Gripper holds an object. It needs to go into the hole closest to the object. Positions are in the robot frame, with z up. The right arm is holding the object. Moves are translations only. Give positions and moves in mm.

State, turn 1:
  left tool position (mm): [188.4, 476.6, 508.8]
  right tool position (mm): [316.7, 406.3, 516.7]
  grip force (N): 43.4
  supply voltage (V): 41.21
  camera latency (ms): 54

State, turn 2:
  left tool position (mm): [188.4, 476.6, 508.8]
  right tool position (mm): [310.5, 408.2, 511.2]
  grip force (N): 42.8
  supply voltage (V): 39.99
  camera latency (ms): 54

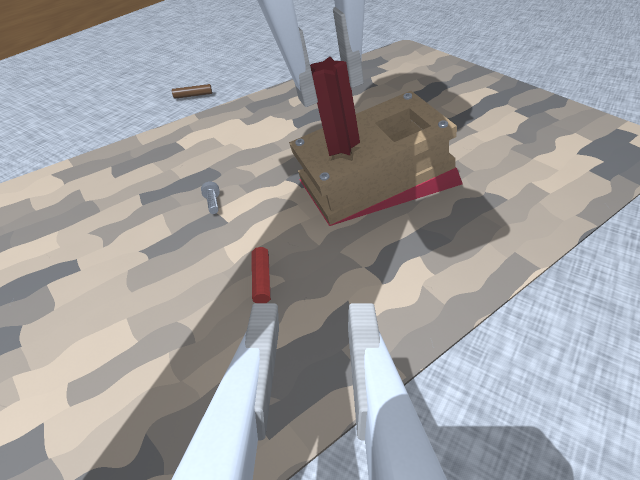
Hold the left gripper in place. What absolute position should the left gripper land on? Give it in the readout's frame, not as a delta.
[188.4, 476.6, 508.8]
